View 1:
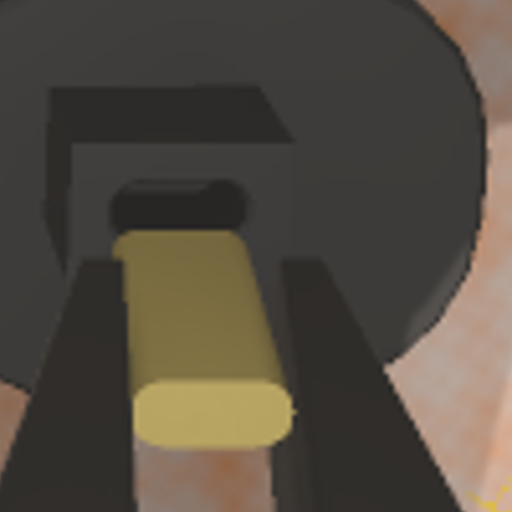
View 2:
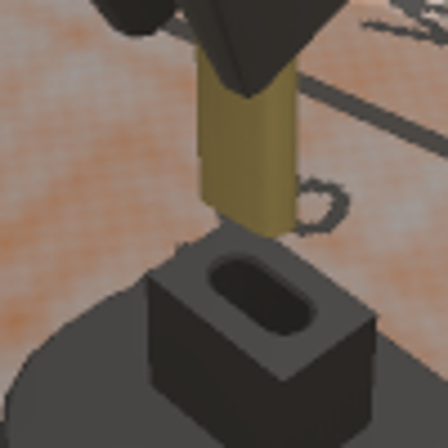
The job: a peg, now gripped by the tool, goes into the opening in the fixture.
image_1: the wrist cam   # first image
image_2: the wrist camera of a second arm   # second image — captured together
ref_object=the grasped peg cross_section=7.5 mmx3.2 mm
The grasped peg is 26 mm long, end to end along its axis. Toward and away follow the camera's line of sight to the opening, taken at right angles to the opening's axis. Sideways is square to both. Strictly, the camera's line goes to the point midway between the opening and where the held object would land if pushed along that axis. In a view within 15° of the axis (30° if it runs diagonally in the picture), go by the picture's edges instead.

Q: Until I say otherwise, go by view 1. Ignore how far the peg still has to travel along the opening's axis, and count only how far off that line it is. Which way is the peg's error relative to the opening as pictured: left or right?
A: Left
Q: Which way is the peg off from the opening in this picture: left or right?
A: left
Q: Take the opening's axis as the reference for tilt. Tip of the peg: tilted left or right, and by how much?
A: Right by 4°
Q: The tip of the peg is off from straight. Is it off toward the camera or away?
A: away
